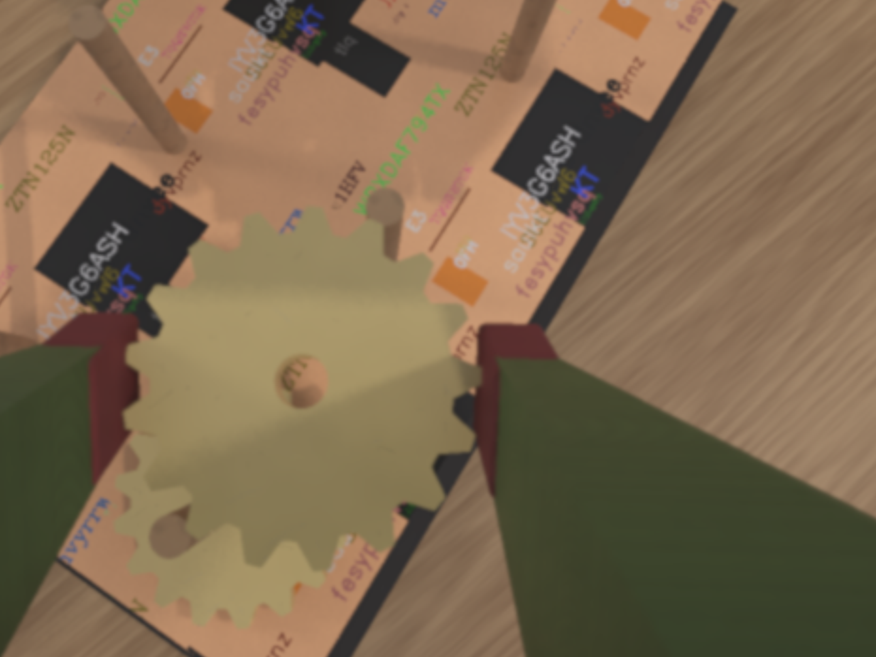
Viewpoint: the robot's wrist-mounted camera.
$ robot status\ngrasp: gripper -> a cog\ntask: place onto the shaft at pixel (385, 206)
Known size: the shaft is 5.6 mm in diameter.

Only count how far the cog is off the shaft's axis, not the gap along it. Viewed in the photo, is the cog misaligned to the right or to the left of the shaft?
Left
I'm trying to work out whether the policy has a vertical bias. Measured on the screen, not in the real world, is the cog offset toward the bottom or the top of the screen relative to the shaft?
Bottom
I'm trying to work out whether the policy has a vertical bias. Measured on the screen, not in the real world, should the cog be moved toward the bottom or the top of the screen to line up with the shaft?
Top
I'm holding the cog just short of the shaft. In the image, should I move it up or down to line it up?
up
